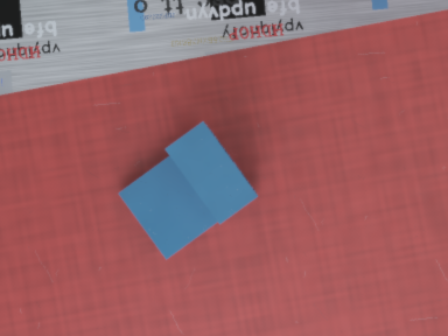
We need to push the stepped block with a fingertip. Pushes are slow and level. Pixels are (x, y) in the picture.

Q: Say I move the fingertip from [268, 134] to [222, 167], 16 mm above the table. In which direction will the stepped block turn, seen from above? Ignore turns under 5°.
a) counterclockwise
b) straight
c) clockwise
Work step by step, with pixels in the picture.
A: In the picture, it goes mostly left.
The center of mass is at [203, 181].
The push's line passes through the center of mass.
Pushing left, through the center of mass, slides it with almost no turn.
Answer: b
